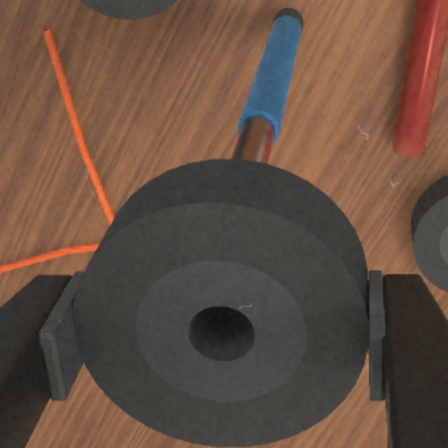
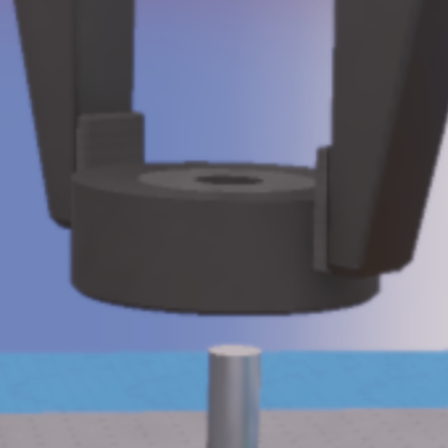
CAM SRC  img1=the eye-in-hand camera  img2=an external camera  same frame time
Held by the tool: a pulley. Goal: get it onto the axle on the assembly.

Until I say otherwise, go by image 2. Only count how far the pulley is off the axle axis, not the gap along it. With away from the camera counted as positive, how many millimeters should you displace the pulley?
3.9 mm
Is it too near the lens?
Yes
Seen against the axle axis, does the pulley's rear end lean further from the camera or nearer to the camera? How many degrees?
0°
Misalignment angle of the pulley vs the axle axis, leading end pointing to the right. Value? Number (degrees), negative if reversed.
0
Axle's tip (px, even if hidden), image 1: x=231, y=226
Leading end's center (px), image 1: x=235, y=276
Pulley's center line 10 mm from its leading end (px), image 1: x=226, y=315
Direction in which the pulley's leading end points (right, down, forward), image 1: [0.01, -0.40, 0.92]
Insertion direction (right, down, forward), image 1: [0.01, -0.40, 0.92]
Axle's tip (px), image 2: x=234, y=350
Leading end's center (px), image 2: x=225, y=290
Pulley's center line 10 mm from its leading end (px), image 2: x=227, y=213
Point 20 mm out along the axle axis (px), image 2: x=238, y=198
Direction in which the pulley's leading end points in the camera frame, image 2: [-0.03, 0.98, 0.18]
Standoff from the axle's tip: 8.6 mm
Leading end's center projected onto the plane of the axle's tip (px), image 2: x=224, y=356
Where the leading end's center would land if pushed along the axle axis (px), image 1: x=243, y=247
